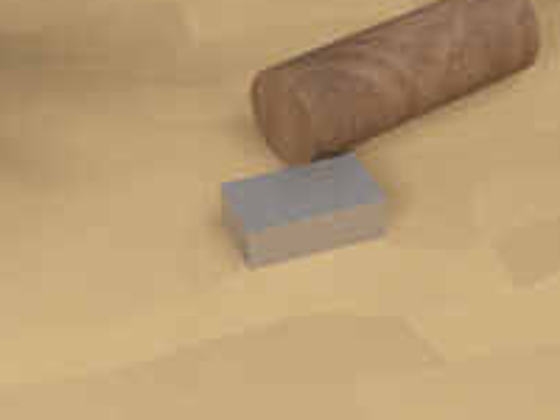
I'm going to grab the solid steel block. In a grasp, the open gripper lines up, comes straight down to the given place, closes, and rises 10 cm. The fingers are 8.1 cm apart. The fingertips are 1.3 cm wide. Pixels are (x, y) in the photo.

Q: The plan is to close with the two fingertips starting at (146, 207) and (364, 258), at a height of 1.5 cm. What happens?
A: It slips out as the fingers close.
